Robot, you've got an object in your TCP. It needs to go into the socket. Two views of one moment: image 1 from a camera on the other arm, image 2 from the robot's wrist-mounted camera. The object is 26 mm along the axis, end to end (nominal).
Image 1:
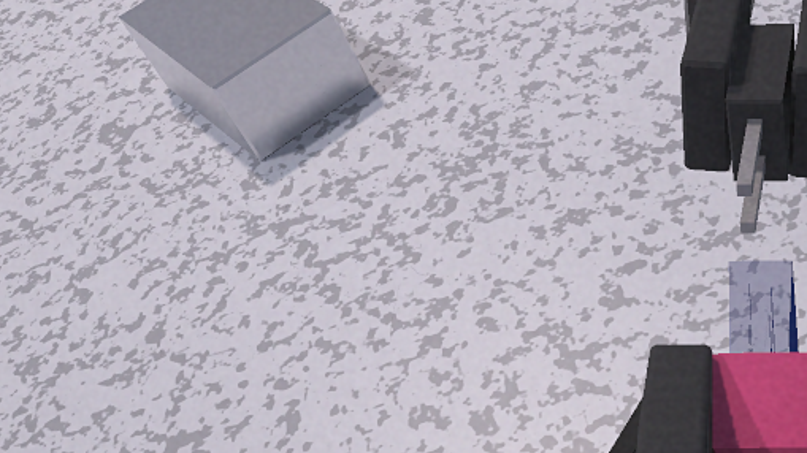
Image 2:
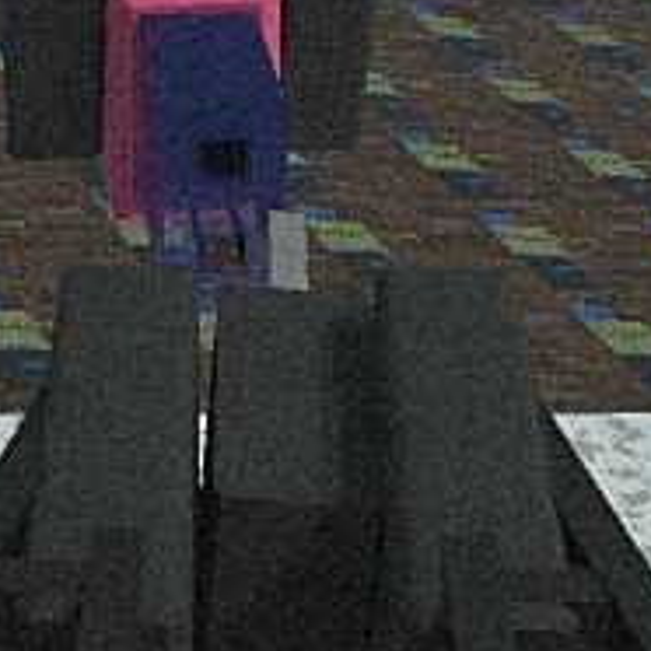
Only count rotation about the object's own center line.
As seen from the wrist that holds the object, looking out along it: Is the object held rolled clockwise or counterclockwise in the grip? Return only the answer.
Clockwise
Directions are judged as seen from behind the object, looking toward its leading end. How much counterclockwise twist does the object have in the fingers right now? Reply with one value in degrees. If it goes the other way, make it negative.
-4
